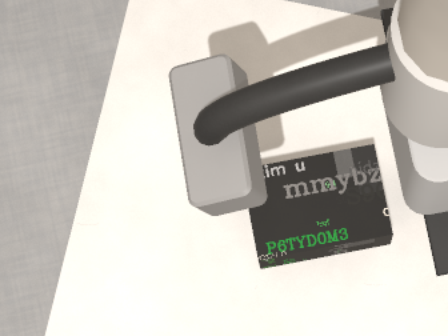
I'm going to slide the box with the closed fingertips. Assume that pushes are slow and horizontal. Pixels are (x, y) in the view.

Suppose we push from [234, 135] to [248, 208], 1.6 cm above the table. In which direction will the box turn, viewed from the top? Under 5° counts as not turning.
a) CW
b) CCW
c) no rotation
b
